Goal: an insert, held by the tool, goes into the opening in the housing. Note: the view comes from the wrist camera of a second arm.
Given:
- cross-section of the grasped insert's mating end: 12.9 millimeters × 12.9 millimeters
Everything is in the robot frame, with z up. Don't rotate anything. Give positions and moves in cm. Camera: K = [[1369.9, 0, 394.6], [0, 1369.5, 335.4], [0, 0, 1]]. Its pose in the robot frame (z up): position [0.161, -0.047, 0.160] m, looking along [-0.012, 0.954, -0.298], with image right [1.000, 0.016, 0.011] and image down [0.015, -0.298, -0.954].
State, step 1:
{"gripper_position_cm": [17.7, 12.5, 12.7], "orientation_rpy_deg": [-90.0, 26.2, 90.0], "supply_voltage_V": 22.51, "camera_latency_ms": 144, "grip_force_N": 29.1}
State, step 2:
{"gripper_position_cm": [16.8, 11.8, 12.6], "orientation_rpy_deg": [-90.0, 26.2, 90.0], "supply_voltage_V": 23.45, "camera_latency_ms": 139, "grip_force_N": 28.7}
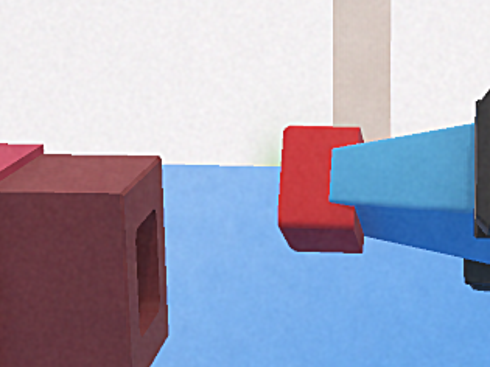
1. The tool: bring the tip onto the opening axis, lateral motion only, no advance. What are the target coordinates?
[16.8, 12.2, 11.4]
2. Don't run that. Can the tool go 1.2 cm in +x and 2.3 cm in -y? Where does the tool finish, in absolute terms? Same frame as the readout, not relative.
[18.0, 9.5, 12.6]
